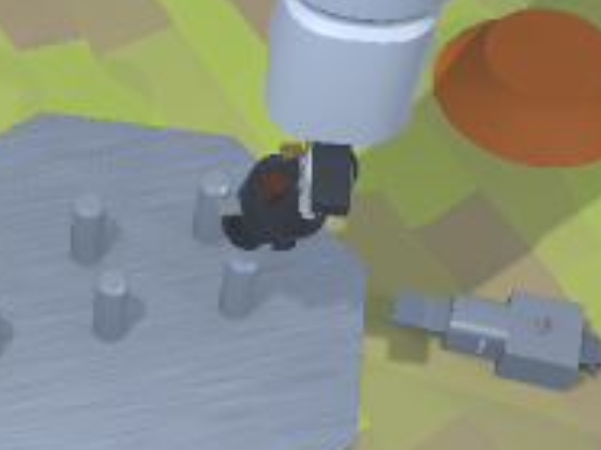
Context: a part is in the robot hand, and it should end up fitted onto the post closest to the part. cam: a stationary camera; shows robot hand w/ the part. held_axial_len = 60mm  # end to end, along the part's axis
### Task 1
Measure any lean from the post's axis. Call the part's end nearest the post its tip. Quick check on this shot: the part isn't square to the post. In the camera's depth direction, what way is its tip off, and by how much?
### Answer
Away from the camera, 13°
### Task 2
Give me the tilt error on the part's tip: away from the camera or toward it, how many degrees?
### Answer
Away from the camera, 13°
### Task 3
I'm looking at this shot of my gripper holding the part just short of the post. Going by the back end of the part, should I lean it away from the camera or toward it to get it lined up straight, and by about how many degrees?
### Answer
Away from the camera, 13°
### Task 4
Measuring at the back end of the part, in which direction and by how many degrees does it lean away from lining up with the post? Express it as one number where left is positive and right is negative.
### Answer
-23°
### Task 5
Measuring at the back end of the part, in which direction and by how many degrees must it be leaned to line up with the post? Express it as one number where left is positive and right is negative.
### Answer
+23°
